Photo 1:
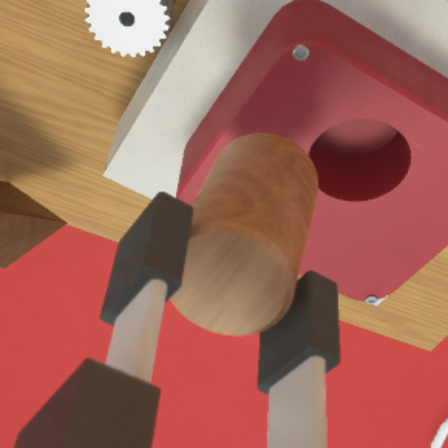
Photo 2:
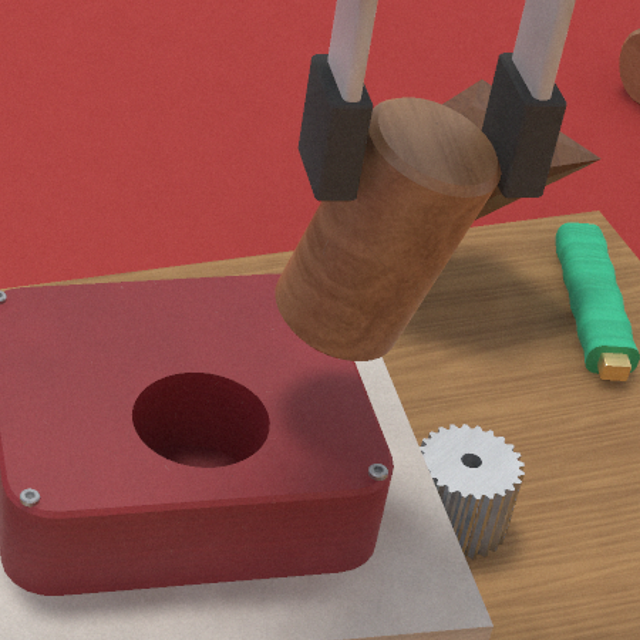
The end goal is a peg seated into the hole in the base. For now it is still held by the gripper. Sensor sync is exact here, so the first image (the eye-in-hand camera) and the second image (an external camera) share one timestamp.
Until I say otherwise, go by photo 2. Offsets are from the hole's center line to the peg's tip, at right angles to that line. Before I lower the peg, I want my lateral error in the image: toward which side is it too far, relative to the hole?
The right.
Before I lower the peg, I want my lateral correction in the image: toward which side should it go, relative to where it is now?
The left.
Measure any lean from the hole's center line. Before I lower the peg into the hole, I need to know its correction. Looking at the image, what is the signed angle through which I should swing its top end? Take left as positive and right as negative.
16°
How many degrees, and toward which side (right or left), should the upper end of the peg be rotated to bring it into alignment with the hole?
16° to the left
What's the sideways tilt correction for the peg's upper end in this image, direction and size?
Left, 16°
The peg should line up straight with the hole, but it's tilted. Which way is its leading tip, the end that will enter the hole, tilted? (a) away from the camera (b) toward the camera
a
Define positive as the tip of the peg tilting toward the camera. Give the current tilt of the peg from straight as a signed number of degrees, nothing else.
-3
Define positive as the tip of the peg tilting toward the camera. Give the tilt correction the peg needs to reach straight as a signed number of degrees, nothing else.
3
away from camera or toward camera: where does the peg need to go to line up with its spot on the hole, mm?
toward camera, 15 mm
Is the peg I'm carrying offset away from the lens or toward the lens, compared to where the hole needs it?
It's offset away from the lens.
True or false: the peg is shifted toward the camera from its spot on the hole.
False
